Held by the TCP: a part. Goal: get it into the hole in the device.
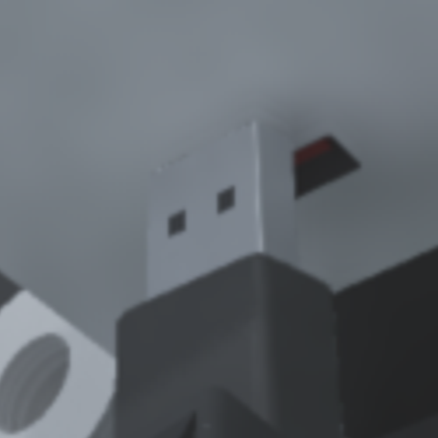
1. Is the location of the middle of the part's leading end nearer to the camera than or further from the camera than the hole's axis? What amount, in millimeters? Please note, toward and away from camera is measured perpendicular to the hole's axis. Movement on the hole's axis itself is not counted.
4.1 mm nearer
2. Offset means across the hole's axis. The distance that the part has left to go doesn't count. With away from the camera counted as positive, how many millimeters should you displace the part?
4.1 mm
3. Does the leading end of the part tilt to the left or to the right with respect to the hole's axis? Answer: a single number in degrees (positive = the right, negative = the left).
-3
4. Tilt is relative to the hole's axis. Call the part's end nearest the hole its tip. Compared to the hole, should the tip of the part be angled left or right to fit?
Right.
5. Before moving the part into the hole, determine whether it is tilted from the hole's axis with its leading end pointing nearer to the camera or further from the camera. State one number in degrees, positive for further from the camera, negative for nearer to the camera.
-12
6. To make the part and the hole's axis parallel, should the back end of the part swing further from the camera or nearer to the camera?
nearer
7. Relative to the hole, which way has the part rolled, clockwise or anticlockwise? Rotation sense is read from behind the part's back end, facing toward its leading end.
anticlockwise
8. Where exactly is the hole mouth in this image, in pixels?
[285, 180]
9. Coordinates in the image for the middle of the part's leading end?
[219, 156]
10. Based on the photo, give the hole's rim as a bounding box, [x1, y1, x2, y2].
[207, 132, 364, 224]
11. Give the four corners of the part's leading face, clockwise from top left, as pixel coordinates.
[146, 173], [255, 118], [292, 138], [184, 191]
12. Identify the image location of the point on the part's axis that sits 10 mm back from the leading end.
[222, 273]
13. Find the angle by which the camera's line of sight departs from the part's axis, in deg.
61
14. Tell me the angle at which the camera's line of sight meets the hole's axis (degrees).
49
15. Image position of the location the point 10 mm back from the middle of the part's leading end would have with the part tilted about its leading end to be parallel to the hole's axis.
[214, 258]
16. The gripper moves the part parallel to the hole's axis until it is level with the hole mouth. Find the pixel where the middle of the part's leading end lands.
[219, 145]
